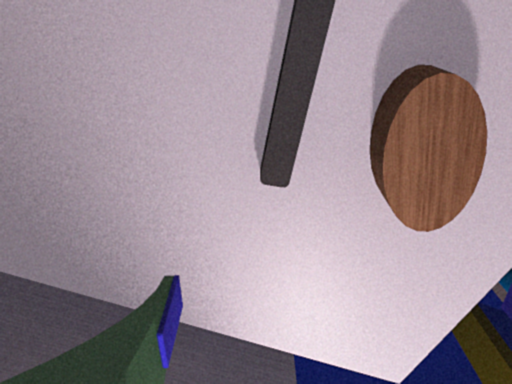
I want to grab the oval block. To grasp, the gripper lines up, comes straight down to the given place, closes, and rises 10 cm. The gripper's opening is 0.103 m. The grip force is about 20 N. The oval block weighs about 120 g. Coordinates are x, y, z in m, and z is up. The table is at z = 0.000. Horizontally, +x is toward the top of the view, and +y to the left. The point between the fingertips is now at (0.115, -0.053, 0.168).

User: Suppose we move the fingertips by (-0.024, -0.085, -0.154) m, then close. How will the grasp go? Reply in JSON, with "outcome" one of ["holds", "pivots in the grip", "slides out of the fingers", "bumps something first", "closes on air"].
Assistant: {"outcome": "holds"}

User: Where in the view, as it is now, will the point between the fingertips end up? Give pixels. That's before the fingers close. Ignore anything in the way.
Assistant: (410, 163)

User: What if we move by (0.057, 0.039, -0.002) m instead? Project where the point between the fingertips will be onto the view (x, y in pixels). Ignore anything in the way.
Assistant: (210, 111)

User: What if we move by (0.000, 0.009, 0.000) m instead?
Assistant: (315, 290)
